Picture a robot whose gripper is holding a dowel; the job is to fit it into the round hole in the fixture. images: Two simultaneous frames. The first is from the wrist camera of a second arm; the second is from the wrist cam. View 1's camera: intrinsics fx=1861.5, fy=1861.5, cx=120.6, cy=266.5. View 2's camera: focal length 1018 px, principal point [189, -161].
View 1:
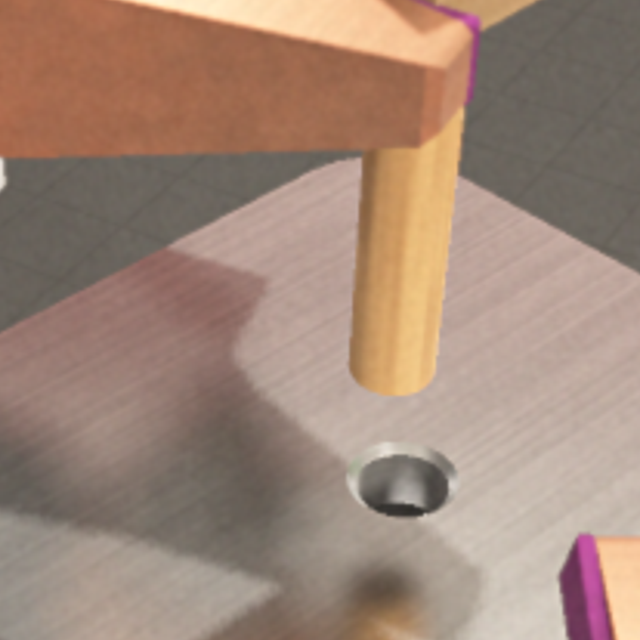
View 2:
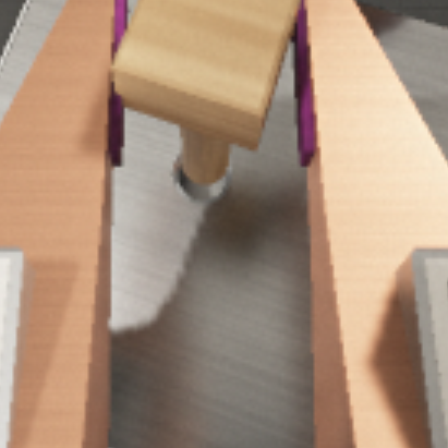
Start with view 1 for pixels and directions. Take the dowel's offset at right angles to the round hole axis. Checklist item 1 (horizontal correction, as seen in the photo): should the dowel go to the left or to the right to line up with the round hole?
Right

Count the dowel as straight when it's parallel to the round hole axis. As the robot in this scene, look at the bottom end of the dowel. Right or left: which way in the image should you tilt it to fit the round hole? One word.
right

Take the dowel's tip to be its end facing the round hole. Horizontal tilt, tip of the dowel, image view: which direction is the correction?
Right

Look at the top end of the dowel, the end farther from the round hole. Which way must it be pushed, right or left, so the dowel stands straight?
Left

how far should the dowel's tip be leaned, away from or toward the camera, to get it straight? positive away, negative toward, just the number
-5°
